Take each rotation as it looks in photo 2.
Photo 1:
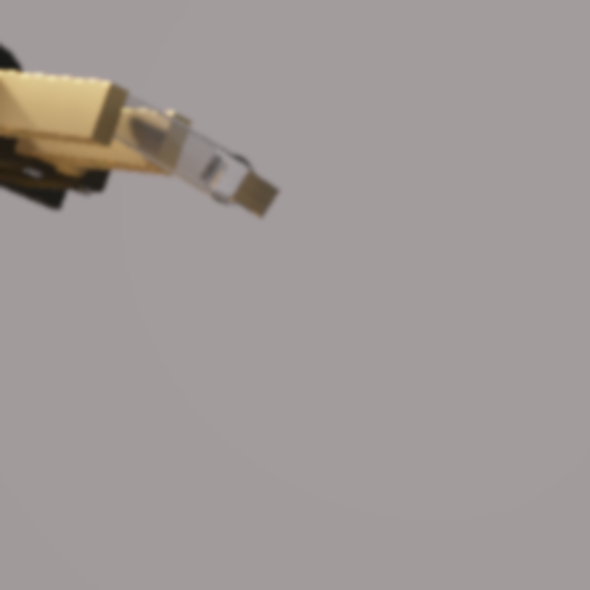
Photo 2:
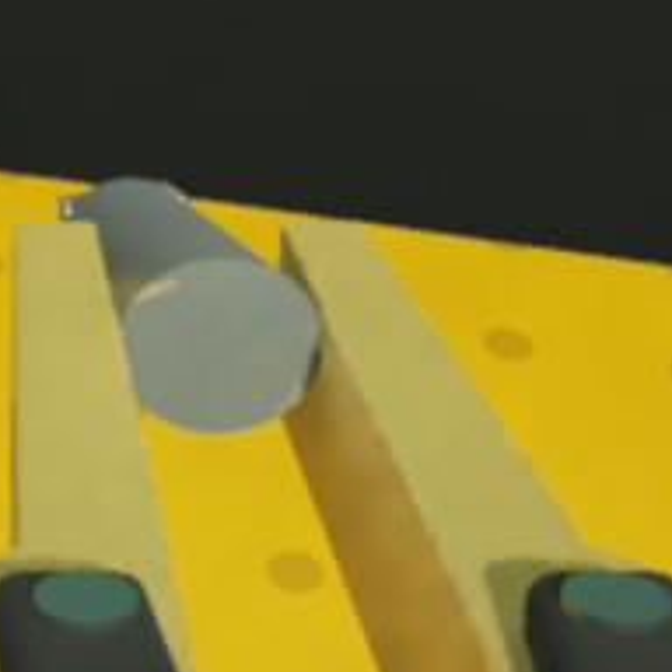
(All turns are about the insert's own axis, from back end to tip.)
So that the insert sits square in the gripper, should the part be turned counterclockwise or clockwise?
Clockwise
